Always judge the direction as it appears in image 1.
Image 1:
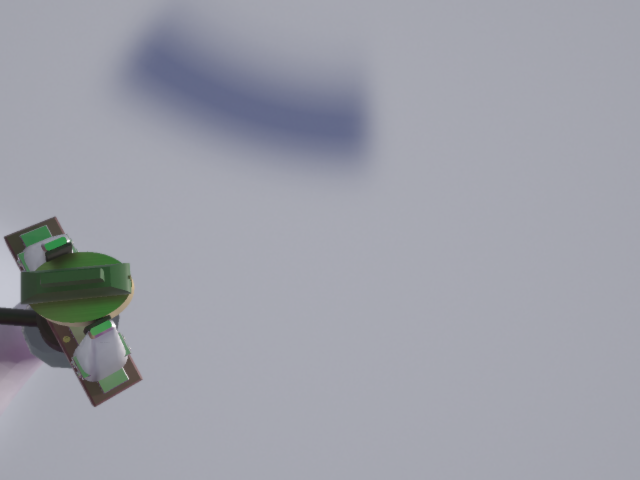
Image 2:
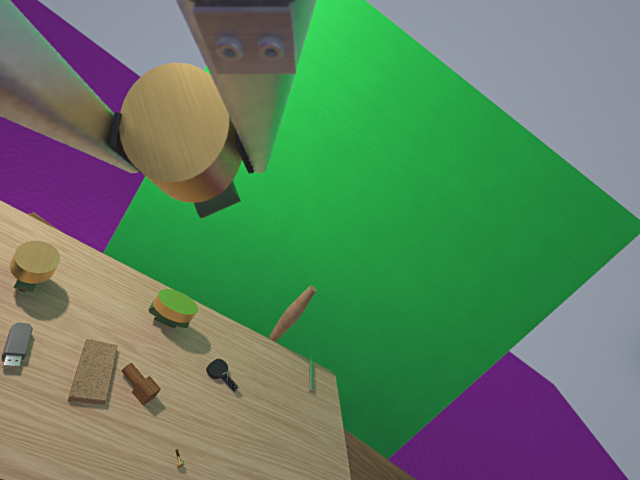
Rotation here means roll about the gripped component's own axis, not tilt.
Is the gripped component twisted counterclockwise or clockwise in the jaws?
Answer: Clockwise
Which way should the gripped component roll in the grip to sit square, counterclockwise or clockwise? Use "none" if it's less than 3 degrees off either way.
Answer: Counterclockwise
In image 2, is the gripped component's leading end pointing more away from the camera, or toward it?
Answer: Away
